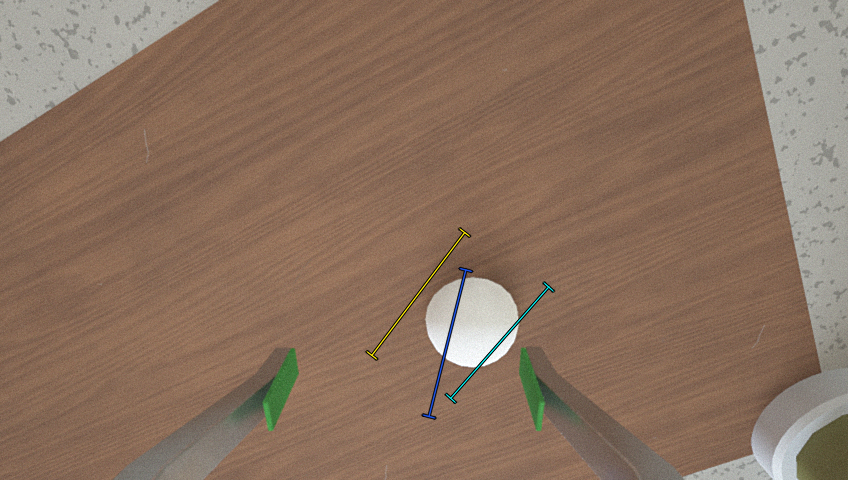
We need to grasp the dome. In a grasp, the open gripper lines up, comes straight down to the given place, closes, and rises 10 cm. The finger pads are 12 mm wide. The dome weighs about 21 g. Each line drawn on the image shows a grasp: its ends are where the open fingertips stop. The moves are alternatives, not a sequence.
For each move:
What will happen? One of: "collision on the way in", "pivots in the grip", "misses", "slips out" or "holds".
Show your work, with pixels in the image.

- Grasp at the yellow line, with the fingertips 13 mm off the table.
Open fingertips: (371, 355) and (464, 232)
Way in: clear.
Between the pads: nothing. They close 9 mm to the side of it.
Answer: misses

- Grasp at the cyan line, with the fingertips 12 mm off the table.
Open fingertips: (450, 398) and (548, 287)
Way in: clear.
The fingers overlap it by 12 mm from their tips.
They meet a corner or a slope.
That's too steep for friction to hold.
Answer: slips out
